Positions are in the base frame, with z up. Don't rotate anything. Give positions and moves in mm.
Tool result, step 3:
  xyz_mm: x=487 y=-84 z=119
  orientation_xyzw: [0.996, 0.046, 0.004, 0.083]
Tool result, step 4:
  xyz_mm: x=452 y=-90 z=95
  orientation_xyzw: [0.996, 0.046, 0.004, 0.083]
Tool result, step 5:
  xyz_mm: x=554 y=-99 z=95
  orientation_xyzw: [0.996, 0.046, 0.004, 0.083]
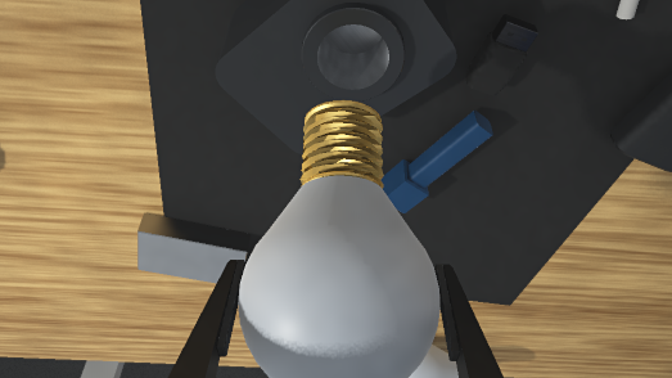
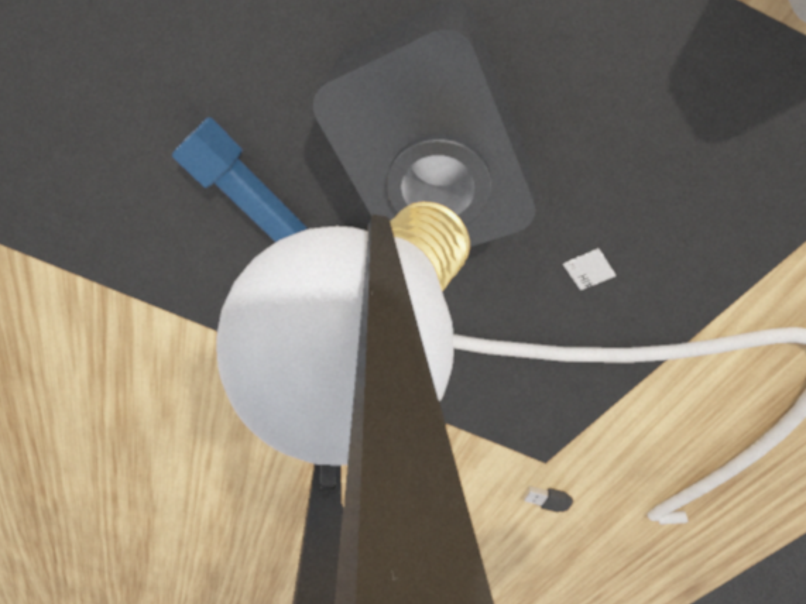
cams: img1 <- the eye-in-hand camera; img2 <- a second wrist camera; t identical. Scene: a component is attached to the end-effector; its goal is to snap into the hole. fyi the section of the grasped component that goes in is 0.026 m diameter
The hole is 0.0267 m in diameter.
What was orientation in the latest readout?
[0.996, 0.046, 0.004, 0.083]

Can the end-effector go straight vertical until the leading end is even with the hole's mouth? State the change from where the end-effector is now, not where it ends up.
x=0 y=0 z=-37

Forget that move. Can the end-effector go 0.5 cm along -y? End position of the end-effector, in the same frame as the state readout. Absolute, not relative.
x=554 y=-104 z=95
